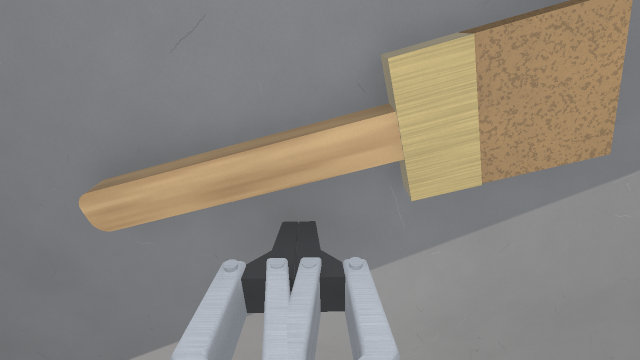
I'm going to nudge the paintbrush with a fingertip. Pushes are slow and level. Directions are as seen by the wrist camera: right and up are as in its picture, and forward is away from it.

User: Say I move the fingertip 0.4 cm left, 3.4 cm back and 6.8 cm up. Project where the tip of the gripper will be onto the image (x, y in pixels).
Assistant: (278, 35)

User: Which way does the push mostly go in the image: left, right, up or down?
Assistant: up

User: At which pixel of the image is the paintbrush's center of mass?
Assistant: (388, 133)

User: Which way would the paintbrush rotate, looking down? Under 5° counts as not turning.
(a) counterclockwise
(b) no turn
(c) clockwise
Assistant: c

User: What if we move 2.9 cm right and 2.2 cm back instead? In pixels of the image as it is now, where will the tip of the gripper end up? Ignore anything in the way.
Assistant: (378, 247)

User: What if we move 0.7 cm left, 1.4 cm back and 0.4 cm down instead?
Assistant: (277, 253)
